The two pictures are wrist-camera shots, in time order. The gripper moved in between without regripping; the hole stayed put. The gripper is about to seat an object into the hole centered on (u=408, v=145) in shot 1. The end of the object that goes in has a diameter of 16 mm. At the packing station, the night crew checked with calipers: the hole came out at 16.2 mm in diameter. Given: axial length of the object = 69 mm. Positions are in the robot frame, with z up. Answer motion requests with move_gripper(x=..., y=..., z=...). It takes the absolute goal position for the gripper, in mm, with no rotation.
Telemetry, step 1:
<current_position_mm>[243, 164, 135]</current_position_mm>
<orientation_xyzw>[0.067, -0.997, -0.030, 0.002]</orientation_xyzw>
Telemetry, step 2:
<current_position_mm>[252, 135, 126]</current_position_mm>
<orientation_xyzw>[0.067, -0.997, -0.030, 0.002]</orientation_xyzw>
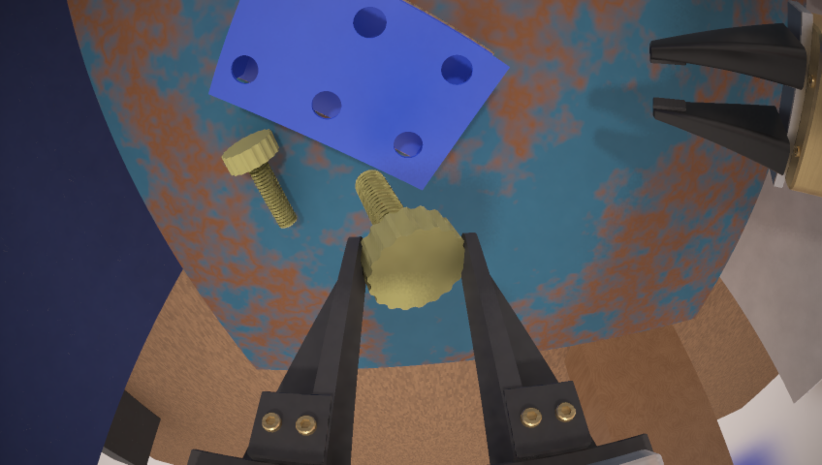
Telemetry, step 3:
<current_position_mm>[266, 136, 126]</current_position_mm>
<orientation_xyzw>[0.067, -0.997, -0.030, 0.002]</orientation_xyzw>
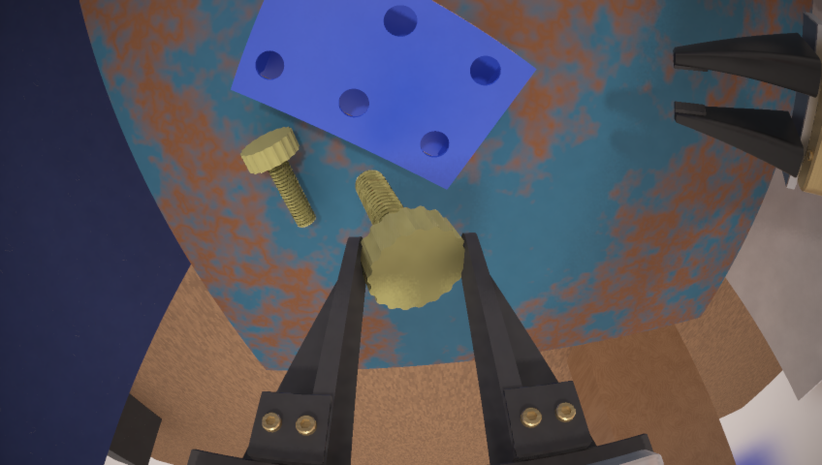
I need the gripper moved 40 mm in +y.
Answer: move_gripper(x=266, y=176, z=126)
